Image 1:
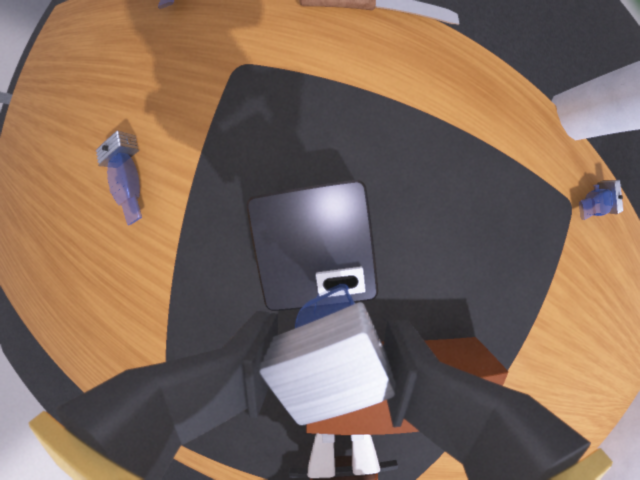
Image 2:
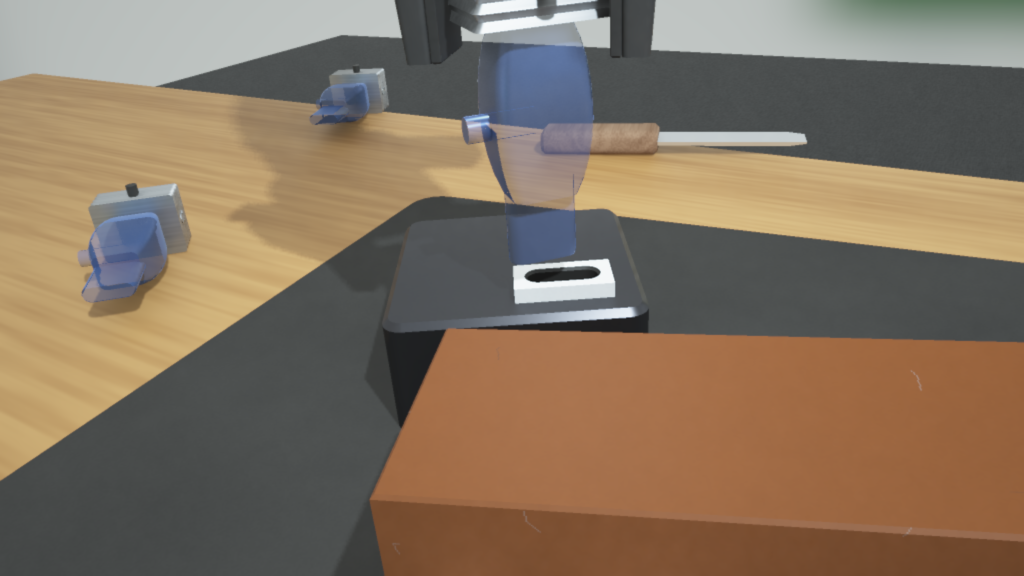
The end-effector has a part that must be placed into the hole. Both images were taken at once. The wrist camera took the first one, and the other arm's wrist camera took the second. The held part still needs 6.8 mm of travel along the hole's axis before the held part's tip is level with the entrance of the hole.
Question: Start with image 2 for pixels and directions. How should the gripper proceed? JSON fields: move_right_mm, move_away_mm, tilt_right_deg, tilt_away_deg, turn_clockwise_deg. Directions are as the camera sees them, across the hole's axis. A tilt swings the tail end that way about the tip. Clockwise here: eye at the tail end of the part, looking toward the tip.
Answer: {"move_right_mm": 4.8, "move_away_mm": 2.8, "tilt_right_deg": 0, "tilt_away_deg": 0, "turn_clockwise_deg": 18}

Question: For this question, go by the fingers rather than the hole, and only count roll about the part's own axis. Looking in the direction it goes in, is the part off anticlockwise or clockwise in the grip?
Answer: anticlockwise

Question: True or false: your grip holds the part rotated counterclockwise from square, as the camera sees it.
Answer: True
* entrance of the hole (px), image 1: [340, 283]
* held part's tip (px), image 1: [332, 293]
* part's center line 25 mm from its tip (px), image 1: [331, 312]
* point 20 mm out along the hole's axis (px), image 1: [341, 295]
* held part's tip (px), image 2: [543, 256]
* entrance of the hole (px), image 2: [562, 274]
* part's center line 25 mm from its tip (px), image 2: [537, 162]
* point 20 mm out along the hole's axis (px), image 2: [559, 202]
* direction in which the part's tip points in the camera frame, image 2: [0.07, 0.88, 0.46]
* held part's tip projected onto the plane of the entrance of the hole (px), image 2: [544, 279]
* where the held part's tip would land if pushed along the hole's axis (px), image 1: [332, 288]

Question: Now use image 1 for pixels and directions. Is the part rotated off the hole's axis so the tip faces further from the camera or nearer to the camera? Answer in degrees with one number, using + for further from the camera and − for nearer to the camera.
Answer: 0

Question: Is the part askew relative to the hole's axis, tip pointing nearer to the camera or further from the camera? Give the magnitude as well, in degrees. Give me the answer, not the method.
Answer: 0 degrees
